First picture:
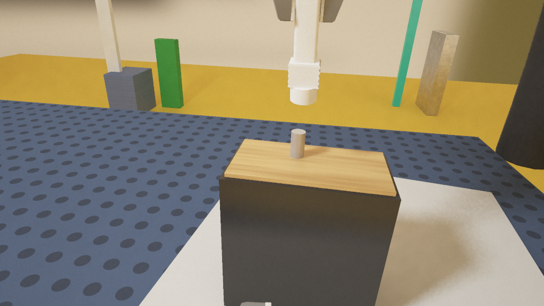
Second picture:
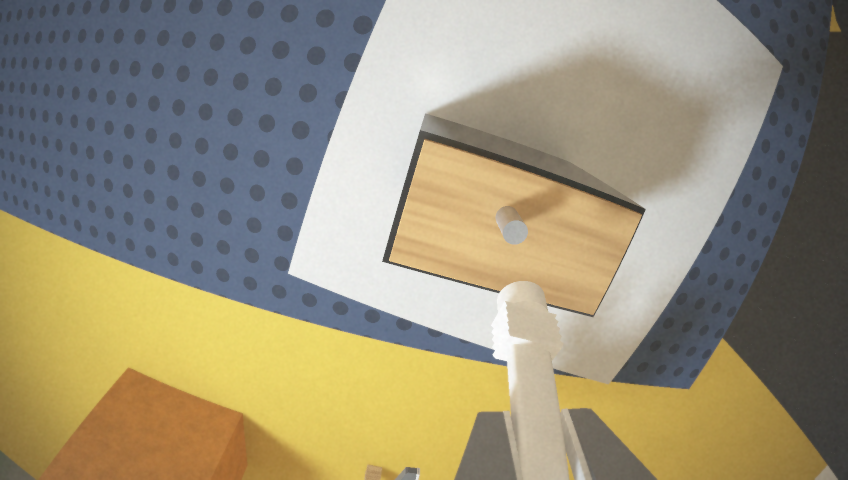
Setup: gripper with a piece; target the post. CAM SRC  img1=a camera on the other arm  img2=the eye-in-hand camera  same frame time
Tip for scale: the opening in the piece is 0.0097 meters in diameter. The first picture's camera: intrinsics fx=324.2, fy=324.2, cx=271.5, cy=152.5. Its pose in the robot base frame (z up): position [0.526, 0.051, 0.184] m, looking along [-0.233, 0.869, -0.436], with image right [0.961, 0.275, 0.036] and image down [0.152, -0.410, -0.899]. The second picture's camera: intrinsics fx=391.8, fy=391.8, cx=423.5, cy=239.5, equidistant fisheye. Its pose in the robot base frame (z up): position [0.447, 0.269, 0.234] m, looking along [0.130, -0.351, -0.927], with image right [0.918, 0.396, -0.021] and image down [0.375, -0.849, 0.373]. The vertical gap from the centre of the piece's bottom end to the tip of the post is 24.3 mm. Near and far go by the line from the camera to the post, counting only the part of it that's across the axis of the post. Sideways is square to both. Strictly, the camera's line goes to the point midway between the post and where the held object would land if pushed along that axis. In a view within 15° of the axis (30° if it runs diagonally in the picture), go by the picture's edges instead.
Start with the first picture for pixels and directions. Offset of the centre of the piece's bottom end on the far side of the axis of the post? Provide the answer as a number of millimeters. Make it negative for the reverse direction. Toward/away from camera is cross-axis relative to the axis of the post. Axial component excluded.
-12.5

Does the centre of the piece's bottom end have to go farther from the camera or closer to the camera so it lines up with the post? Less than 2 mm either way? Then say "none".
Farther

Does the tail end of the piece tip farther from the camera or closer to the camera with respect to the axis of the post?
Closer

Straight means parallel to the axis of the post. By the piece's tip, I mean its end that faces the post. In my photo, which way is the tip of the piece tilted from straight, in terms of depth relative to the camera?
Away from the camera

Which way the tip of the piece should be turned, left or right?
It should be turned to the left.

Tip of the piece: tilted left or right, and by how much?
Right by 2°

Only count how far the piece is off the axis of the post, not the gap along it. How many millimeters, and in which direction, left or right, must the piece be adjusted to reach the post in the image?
1.1 mm, left

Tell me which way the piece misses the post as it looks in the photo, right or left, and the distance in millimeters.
Right, 1.1 millimeters
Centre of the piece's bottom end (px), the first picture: [303, 99]
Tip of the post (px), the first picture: [298, 131]
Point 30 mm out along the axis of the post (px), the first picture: [302, 83]
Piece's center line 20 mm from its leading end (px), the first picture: [304, 64]
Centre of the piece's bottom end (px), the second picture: [520, 299]
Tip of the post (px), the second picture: [515, 232]
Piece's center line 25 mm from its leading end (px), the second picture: [529, 362]
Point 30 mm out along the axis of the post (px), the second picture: [535, 271]
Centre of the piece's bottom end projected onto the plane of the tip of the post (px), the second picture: [507, 264]
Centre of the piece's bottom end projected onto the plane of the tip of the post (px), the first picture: [299, 139]

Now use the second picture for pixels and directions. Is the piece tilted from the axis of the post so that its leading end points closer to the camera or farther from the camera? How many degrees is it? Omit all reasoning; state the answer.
7° closer
